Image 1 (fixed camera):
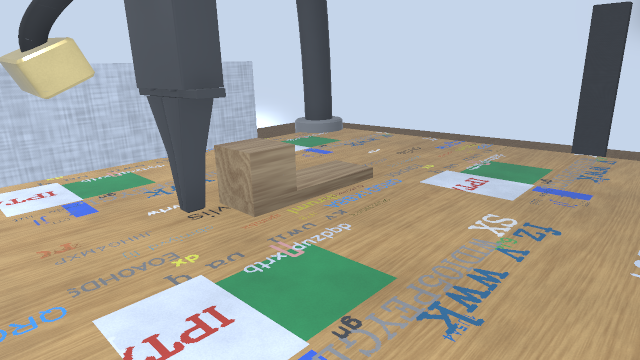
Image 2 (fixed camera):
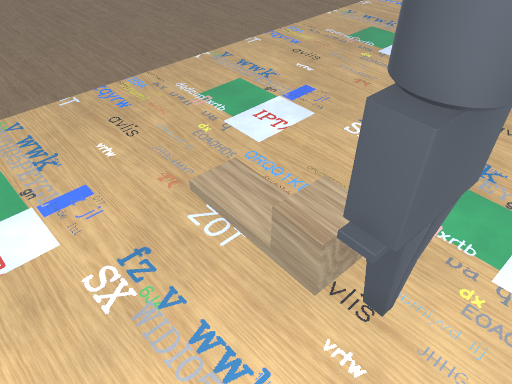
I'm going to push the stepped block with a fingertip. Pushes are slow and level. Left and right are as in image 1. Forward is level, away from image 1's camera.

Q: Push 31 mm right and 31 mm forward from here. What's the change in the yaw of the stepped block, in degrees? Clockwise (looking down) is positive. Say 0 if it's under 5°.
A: 0
